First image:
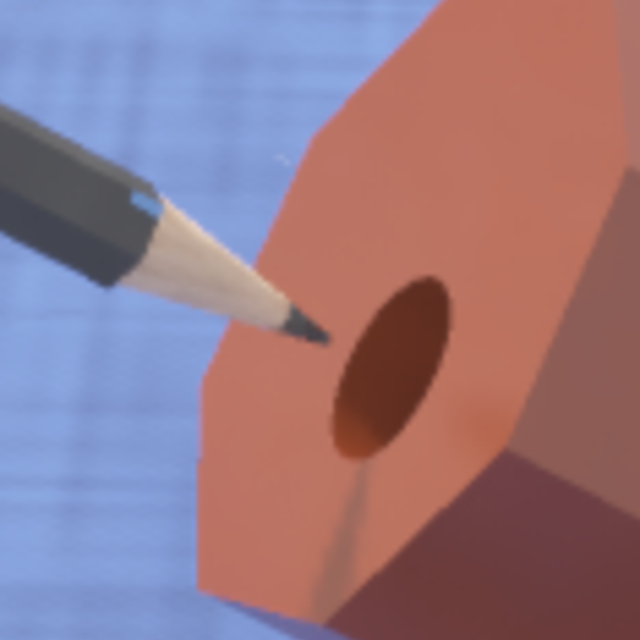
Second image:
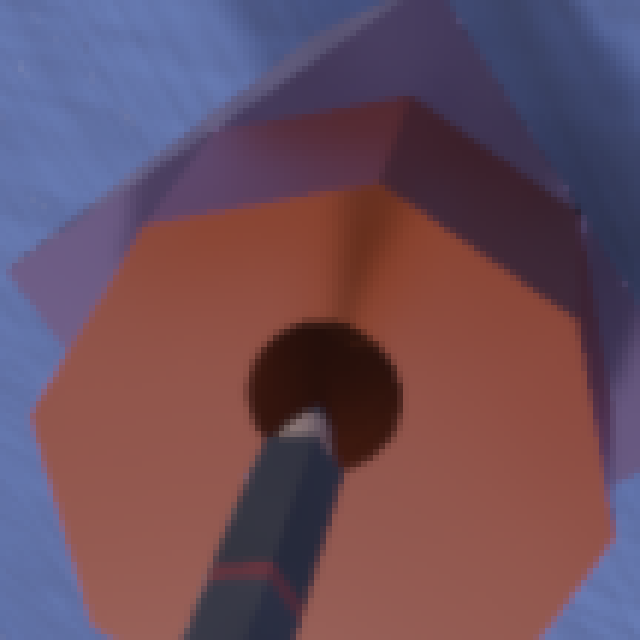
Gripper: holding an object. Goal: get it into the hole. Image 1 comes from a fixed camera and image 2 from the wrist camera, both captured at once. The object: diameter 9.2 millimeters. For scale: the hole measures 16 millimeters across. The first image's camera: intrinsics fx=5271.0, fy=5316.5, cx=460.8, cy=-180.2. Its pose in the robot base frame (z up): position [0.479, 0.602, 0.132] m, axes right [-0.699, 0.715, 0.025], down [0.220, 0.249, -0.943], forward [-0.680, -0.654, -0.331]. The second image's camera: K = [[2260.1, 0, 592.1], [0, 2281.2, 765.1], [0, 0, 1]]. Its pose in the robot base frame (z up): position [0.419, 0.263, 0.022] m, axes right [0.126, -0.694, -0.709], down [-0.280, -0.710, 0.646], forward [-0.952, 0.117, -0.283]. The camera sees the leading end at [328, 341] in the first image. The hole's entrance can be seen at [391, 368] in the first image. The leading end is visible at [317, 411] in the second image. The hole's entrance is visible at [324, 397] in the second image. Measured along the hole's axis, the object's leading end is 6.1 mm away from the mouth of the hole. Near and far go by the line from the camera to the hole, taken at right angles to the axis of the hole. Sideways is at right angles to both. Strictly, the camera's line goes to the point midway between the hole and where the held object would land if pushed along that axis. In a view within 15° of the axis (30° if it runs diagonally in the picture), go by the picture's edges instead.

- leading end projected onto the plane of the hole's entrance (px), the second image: [324, 392]
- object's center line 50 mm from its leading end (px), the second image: [248, 610]
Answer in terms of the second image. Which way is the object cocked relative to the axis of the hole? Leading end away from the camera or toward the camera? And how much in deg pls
0°
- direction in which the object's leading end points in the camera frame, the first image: [0.79, 0.46, 0.39]
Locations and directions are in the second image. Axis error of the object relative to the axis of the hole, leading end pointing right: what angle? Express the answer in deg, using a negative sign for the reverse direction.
0
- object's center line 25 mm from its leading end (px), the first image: [67, 203]
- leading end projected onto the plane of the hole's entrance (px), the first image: [390, 373]
